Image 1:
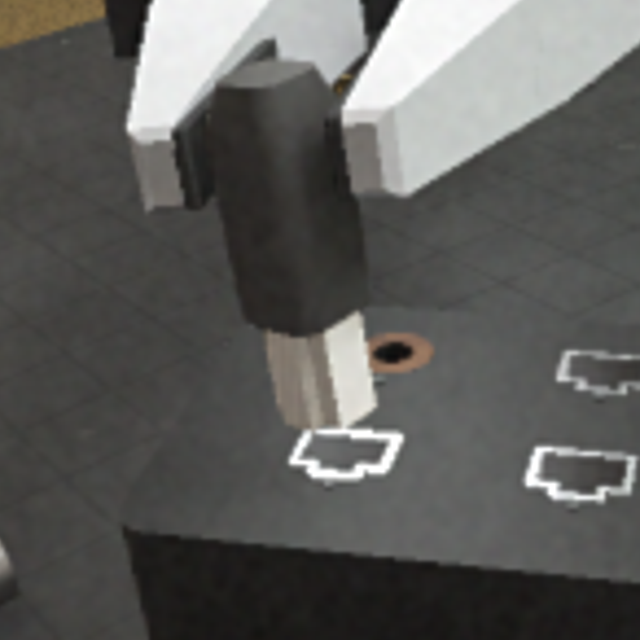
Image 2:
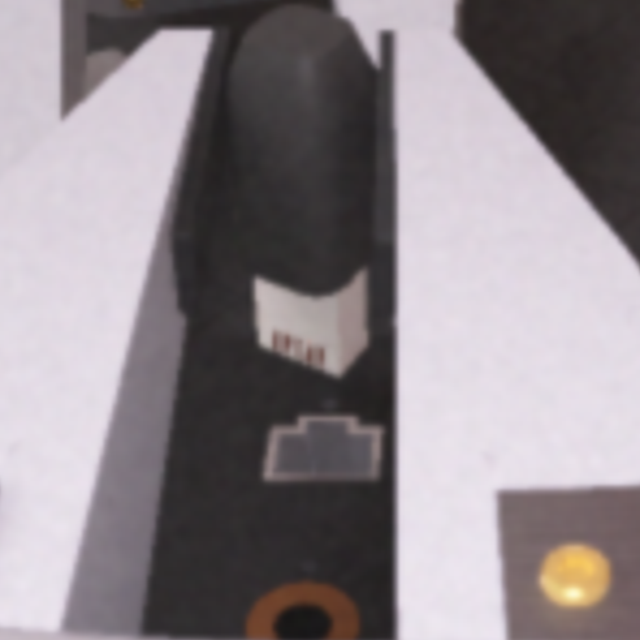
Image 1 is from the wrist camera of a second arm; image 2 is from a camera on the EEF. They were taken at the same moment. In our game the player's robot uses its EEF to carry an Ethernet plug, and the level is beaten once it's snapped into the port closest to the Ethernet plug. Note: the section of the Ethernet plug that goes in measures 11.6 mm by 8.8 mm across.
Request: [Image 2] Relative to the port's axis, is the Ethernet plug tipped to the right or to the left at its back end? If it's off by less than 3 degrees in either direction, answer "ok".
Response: right

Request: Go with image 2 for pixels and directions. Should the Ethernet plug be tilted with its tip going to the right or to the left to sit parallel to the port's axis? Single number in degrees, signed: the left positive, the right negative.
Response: -4

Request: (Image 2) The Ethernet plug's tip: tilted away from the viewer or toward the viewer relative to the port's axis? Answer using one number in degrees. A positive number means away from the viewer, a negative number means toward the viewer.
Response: 1

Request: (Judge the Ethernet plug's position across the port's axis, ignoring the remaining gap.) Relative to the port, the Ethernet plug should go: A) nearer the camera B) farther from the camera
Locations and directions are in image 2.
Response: A

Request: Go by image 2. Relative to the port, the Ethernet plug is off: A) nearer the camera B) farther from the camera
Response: B

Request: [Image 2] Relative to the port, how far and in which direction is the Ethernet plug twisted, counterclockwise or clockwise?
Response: It's twisted 26° clockwise.

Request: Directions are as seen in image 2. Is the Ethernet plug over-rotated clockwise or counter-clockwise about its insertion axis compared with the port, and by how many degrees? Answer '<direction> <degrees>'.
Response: clockwise 26

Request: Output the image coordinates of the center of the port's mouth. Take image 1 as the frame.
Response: (345, 449)

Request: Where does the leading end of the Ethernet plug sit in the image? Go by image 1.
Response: (327, 409)

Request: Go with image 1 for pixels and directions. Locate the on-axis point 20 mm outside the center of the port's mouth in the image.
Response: (333, 325)

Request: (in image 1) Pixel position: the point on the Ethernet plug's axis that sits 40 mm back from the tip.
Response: (274, 123)

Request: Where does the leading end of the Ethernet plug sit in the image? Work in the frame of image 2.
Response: (313, 346)

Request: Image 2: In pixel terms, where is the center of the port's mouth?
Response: (323, 453)

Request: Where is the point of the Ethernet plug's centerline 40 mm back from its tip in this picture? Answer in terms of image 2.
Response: (301, 80)

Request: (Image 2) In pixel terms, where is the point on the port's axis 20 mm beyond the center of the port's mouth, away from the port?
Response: (305, 339)

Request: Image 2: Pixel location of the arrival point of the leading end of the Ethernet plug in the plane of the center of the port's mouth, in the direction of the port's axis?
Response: (323, 410)

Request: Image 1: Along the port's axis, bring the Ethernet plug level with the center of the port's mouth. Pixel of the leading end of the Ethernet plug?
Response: (335, 481)

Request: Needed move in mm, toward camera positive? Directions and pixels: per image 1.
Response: -8 mm

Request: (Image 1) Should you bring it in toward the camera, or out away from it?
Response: Out away from it
